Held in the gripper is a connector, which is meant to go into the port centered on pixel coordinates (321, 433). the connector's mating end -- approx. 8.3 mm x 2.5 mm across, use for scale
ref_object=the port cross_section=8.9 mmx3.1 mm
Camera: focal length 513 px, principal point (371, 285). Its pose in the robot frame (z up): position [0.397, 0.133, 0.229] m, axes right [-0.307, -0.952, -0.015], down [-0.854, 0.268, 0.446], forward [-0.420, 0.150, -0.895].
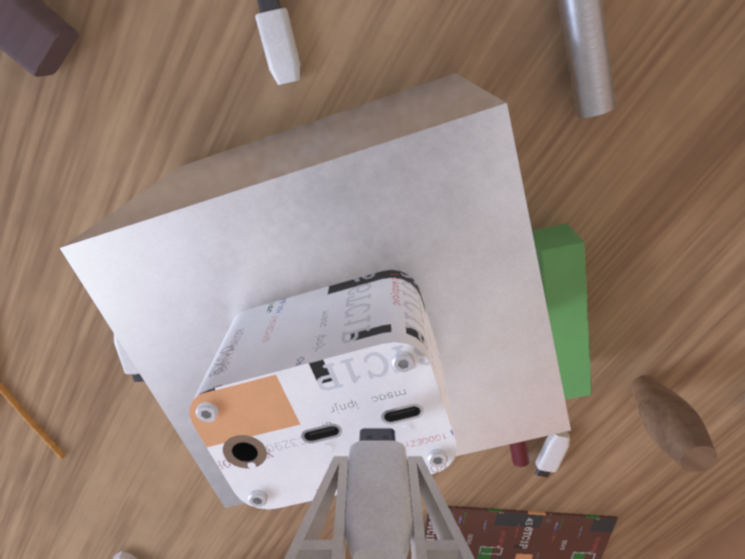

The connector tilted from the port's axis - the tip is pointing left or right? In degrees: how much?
1° left
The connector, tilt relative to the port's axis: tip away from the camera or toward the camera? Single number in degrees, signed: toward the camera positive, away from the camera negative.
-3
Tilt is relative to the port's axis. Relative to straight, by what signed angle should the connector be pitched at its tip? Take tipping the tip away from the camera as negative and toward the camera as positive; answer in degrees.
+3°
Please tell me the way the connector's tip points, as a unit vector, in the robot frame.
[-0.04, 0.03, -1.00]
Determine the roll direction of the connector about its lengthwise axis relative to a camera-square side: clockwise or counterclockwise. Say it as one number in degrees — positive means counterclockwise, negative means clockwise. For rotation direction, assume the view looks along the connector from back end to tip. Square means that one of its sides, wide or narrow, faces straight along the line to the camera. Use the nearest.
-1
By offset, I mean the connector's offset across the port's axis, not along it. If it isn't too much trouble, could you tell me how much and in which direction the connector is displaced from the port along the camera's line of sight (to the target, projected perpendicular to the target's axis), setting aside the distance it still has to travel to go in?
5.2 mm toward the camera
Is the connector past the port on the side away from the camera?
No
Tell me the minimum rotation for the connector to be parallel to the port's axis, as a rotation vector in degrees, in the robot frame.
[-2, -2, 0]
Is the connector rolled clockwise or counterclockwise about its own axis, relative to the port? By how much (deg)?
18° clockwise
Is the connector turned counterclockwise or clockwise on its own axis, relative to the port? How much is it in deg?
18° clockwise
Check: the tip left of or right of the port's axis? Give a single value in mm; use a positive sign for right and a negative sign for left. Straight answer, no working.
13.1
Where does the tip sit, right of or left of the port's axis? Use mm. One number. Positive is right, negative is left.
13.1
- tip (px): (377, 431)
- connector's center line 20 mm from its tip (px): (378, 499)
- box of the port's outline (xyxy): [304, 425, 339, 441]
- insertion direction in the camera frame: [0.02, -0.45, 0.89]
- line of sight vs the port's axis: 43°
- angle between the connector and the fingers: 6°
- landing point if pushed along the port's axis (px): (377, 420)
